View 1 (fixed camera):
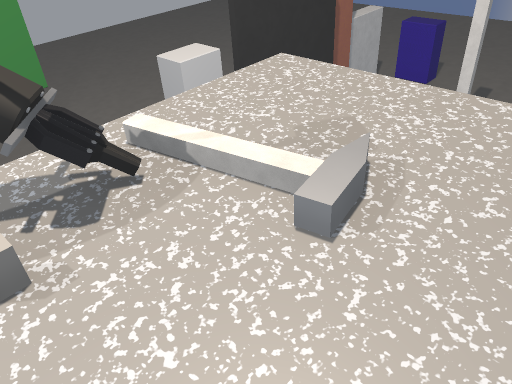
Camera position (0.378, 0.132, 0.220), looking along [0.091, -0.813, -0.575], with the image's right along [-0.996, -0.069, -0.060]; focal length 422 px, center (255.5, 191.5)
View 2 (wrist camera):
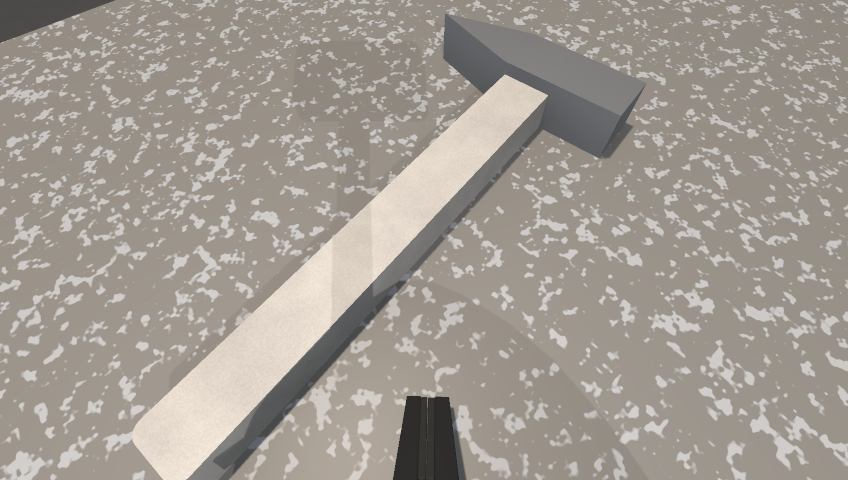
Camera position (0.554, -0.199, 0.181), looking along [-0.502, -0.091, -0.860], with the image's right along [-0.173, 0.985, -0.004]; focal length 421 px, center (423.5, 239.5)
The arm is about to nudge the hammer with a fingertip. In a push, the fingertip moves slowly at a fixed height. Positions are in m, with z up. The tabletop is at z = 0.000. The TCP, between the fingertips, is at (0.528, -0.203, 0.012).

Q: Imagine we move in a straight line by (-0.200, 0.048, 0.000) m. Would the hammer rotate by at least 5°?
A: Yes.

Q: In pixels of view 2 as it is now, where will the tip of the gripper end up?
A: (562, 76)

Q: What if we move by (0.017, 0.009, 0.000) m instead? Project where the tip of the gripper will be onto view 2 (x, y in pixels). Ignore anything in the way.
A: (445, 465)

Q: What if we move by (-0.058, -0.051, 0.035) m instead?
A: (323, 213)

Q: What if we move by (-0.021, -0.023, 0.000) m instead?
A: (379, 343)

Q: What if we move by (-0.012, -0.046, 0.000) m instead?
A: (319, 355)

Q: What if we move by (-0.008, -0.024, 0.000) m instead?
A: (369, 375)
